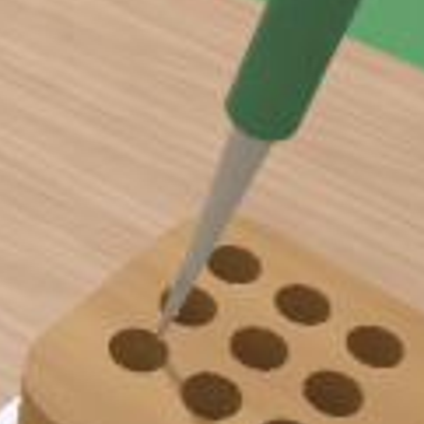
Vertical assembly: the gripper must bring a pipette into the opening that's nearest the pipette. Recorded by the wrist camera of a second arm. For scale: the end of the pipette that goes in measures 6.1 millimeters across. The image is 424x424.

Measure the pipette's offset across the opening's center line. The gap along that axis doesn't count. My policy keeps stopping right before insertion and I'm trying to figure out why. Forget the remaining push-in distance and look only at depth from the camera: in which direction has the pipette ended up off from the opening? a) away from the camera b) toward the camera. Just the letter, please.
a
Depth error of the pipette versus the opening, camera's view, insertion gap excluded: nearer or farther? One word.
farther
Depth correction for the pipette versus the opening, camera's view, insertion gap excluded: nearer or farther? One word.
nearer
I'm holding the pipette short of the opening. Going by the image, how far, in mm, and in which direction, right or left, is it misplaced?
2.6 mm, right
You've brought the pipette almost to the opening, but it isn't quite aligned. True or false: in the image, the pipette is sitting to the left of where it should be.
False
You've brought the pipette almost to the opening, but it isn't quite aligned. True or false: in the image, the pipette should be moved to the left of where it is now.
True
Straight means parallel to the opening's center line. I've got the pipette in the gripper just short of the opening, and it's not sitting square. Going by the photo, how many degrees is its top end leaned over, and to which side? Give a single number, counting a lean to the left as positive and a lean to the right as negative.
-8°
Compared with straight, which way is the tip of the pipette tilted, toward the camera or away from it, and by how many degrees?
Away from the camera, 5°
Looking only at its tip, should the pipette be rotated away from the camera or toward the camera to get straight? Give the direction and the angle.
Toward the camera, 5°
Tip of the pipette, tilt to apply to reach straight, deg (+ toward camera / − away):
5°
